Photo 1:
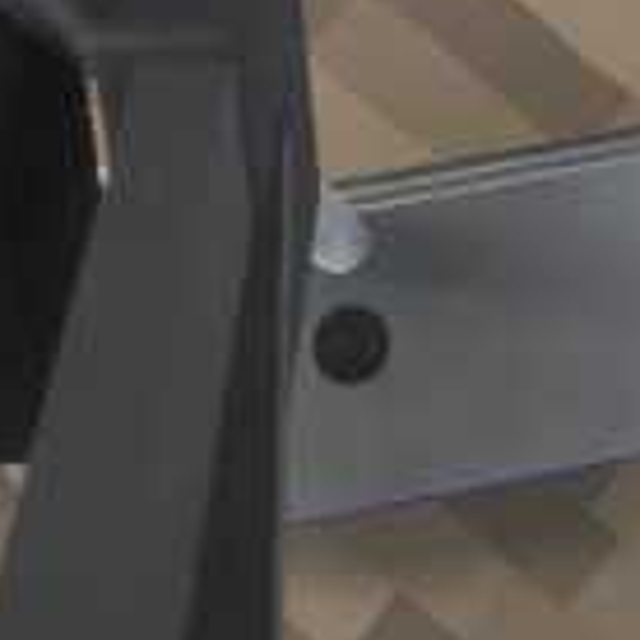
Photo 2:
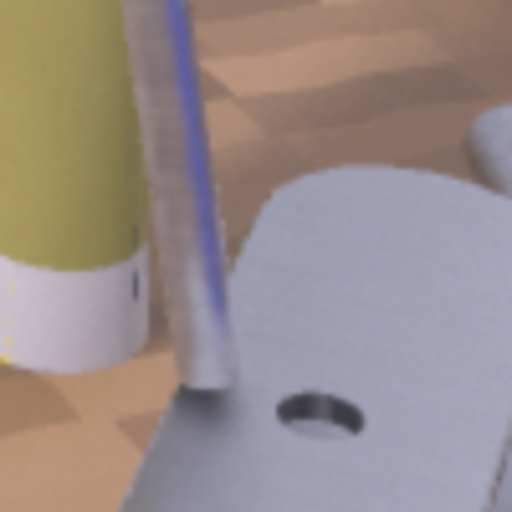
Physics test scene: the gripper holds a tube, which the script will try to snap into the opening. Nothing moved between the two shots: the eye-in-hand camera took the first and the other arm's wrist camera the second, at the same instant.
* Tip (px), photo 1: [339, 242]
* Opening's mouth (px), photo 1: [351, 345]
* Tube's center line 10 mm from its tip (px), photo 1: [327, 230]
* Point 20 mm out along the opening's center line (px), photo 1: [333, 387]
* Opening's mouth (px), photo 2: [320, 416]
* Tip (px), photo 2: [209, 373]
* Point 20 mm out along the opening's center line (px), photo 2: [347, 192]
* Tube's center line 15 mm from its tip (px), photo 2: [185, 203]
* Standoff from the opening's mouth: 1.3 mm
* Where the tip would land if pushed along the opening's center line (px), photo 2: [208, 388]
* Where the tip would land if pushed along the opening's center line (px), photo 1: [340, 240]

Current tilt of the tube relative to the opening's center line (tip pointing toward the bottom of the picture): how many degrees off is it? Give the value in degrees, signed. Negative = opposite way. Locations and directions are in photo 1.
12

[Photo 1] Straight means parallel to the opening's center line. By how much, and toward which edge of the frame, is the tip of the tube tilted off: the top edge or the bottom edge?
12° toward the bottom edge

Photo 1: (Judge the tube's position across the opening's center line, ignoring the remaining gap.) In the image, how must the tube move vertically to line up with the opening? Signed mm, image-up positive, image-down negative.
-8.8 mm

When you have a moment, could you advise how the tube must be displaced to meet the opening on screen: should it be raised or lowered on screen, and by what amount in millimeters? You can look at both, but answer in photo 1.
Lowered, 8.8 mm

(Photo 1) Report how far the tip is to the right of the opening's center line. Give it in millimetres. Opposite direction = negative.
-1.2

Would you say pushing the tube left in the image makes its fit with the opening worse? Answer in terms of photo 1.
Yes
